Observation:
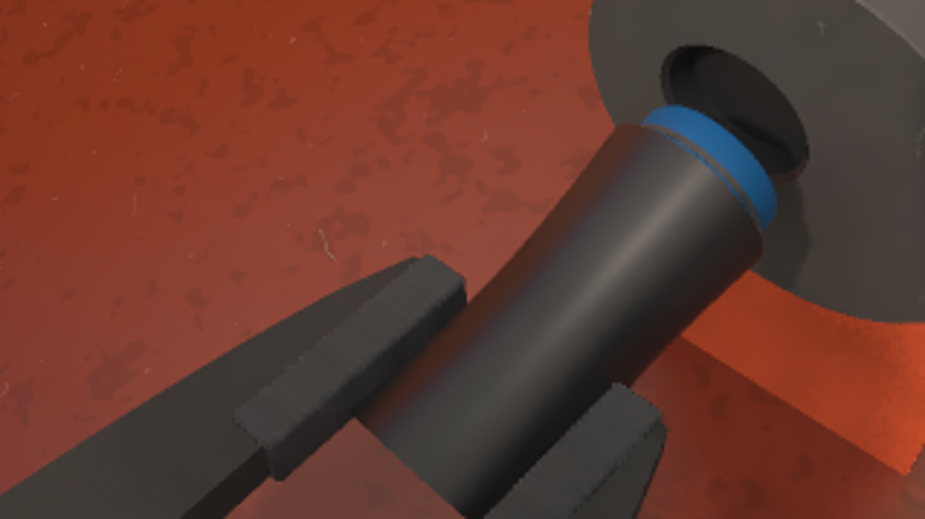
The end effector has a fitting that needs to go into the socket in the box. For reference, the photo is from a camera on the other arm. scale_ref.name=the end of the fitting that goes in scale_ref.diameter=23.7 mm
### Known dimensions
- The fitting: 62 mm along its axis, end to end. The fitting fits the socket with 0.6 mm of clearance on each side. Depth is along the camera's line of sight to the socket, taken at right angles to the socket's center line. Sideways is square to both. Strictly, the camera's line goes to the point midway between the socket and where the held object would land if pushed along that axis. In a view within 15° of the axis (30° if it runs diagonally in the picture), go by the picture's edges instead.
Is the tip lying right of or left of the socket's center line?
right

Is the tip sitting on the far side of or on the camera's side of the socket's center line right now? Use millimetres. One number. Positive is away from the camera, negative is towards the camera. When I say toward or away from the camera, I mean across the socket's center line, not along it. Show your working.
Tip at [716, 162], socket at [732, 116]
Gap along the axis ≈ 7.7 mm
Pushed straight in, it lands at [745, 129]
Its miss has a component of 1.0 px away from the camera
Scale that way ≈ 3.64 px/mm
Offset = 1.0 / 3.64 = 0.3 mm
So: 0.3

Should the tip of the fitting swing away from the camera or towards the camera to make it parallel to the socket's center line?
away
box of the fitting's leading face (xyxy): [657, 105, 776, 216]
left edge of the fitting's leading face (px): [659, 111]
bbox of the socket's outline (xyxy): [666, 50, 802, 179]
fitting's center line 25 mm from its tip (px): [604, 285]
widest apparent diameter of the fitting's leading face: 152 px
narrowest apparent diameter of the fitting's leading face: 58 px
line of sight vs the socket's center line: 57 degrees
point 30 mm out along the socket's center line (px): [610, 253]
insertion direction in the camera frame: [0.57, -0.69, 0.45]
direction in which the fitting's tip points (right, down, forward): [0.63, -0.71, 0.32]
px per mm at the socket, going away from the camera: 3.6
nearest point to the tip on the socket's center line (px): [703, 149]
